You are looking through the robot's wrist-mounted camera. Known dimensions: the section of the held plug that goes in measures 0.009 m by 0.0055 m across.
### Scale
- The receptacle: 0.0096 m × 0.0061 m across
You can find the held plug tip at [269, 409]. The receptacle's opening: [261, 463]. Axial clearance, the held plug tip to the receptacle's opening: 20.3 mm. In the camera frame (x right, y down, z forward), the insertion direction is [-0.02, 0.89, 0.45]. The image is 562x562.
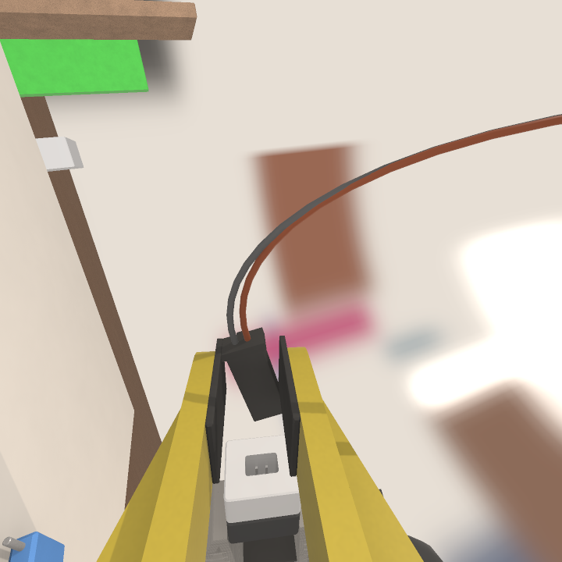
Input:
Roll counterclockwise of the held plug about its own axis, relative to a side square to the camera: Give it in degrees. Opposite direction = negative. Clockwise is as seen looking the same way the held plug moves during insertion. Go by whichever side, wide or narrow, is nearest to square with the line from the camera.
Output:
-12

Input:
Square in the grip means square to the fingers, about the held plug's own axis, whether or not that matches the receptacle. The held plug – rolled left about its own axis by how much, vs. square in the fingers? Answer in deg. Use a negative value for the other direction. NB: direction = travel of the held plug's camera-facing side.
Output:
-2

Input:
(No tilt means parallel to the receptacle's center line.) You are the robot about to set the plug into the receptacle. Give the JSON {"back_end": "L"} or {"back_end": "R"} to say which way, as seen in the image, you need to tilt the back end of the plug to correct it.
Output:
{"back_end": "R"}

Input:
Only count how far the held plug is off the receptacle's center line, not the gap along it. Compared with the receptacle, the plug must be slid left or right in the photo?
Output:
Left

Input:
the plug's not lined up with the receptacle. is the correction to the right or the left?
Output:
to the left

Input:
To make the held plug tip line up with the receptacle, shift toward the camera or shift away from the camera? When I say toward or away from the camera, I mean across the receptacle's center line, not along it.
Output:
Toward

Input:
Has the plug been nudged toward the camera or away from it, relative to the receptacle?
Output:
Away from it
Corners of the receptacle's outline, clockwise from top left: [244, 455], [276, 452], [279, 472], [245, 476]
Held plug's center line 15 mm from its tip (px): [253, 370]
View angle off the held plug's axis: 41°
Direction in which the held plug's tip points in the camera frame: [0.24, 0.84, 0.48]
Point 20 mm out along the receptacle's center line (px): [260, 417]
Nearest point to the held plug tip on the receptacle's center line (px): [260, 416]
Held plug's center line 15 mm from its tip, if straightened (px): [269, 367]
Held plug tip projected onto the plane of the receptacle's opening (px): [269, 456]
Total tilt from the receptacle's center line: 15°
